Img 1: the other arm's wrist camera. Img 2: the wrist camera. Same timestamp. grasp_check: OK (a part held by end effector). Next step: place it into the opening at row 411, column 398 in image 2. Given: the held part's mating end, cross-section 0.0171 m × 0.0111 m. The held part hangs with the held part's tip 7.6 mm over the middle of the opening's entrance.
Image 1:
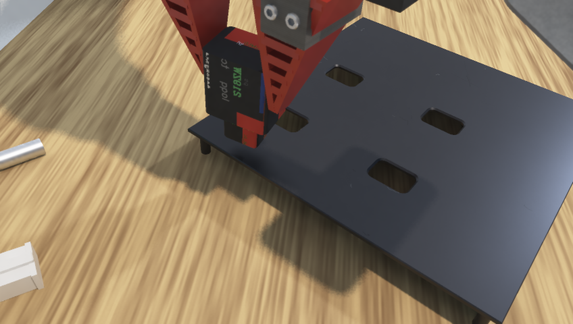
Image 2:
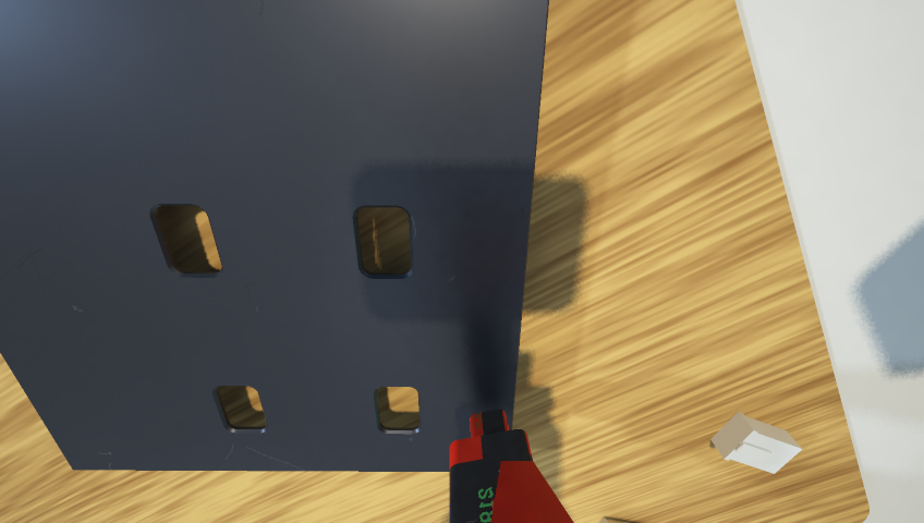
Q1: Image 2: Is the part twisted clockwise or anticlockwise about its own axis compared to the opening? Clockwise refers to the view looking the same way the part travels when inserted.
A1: Anticlockwise

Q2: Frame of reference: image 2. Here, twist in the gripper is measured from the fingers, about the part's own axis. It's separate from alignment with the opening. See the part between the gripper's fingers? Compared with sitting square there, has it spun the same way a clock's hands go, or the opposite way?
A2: It has spun the opposite way to a clock's hands, by 12°.

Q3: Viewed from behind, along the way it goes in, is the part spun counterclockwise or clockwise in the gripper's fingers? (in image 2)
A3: counterclockwise

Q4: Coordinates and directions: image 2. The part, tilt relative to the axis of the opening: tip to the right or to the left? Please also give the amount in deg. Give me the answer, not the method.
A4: Left, 1°
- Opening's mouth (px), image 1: (286,118)
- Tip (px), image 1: (245,135)
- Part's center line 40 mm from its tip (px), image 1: (247,61)
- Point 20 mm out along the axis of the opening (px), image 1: (289,84)
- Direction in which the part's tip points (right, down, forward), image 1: [-0.08, 0.68, 0.73]
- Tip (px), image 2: (491,430)
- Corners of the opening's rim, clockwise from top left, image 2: (375,388), (417,388), (419,432), (380,432)
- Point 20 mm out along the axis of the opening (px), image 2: (388,465)
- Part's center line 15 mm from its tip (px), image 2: (496,472)
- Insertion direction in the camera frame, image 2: [0.00, -0.43, 0.90]
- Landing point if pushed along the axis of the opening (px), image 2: (489,412)
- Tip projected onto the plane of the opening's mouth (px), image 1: (245,148)

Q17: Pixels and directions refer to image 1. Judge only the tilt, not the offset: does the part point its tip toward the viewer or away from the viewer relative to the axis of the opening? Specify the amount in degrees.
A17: Away, 3°

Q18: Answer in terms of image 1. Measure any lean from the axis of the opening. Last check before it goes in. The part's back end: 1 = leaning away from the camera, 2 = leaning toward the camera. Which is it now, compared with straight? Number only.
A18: 2
